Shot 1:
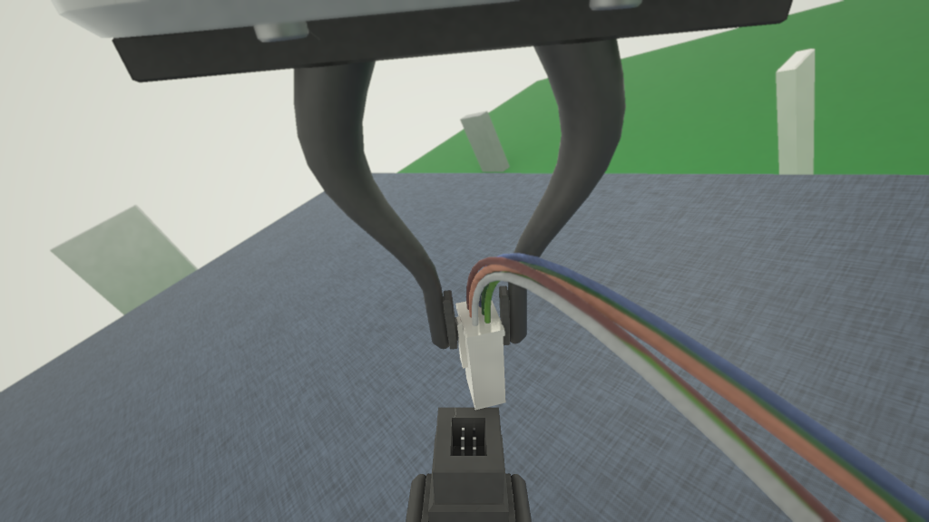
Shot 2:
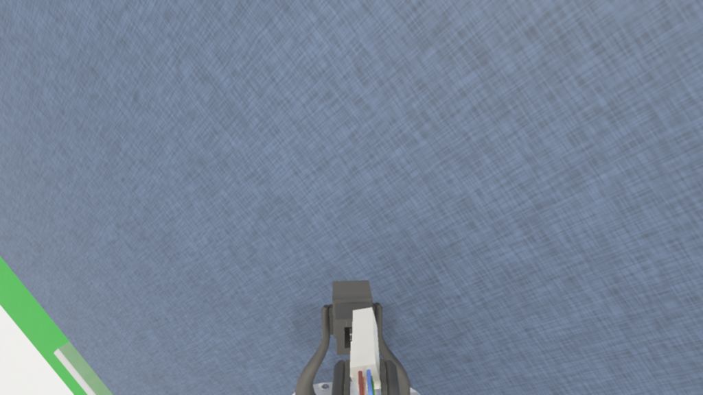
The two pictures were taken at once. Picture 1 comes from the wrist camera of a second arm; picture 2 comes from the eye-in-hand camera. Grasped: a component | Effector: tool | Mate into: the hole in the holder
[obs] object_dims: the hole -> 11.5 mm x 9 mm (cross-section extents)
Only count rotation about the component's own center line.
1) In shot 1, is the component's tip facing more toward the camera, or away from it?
Away
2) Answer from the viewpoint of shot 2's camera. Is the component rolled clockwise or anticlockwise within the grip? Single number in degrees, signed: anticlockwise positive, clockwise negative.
11
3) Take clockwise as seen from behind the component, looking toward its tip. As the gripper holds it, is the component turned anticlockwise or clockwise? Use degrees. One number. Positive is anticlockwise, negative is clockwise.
11
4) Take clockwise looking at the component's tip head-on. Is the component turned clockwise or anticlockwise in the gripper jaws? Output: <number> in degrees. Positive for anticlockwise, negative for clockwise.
-11
